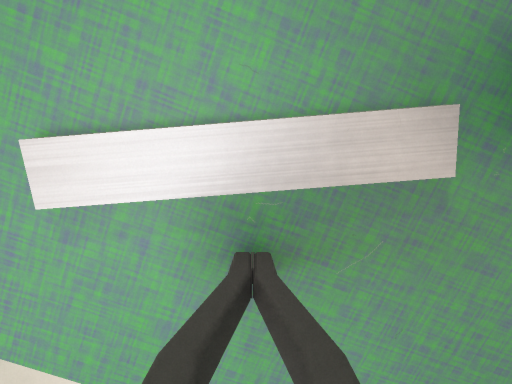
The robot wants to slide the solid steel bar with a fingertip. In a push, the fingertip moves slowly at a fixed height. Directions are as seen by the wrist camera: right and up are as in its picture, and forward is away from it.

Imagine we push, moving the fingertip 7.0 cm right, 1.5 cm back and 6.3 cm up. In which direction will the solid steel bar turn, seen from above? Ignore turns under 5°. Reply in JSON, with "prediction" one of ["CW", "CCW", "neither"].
{"prediction": "CCW"}

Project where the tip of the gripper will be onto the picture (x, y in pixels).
(394, 146)

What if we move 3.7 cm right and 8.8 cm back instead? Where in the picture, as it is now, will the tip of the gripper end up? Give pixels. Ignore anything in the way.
(383, 335)
